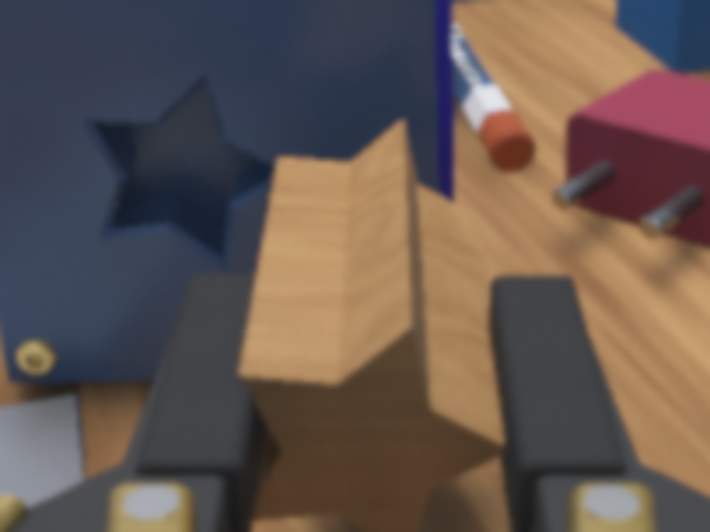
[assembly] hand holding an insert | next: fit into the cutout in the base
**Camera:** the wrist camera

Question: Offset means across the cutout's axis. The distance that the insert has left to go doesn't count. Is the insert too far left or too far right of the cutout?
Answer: right
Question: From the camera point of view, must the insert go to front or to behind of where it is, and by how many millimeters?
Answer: To behind, 8.4 mm
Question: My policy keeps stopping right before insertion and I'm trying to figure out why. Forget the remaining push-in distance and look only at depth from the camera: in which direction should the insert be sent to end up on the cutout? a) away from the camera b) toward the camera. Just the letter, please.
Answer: a
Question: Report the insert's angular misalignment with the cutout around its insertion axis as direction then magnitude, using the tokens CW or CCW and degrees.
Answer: CW 2.2
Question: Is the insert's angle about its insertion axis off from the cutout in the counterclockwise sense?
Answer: No.
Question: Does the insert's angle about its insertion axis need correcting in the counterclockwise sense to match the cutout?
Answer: Yes.
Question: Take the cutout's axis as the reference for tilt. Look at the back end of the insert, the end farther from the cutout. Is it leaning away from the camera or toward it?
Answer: Toward it
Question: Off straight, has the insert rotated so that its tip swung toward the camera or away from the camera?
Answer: Away from the camera
